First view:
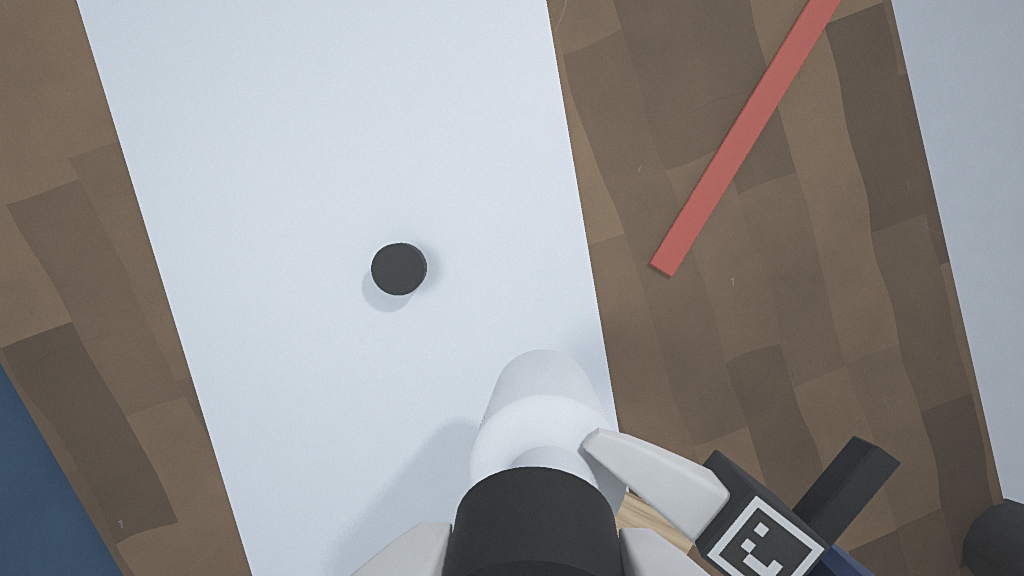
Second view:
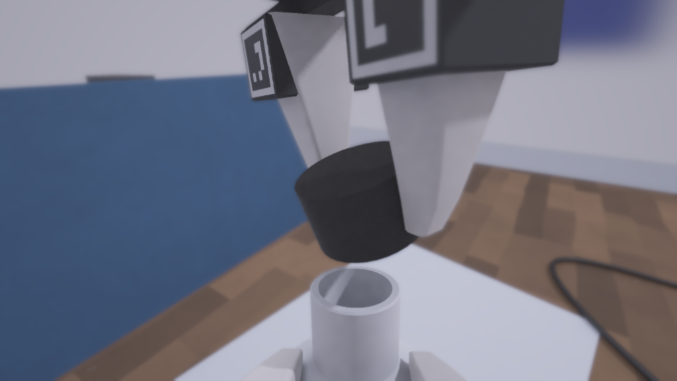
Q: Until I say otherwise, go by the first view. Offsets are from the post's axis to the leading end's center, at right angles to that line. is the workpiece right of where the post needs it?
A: no
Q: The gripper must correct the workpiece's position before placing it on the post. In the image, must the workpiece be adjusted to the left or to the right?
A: To the right
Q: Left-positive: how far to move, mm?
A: -2.8 mm
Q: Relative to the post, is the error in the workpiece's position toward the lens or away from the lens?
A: Toward the lens
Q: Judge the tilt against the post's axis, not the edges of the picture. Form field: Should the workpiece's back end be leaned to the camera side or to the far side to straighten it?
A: The back end should be leaned 22° to the camera side.
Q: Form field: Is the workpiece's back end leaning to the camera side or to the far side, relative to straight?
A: The back end leans 22° to the far side.
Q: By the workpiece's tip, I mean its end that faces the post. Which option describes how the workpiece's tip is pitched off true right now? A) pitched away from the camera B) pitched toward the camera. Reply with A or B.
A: B
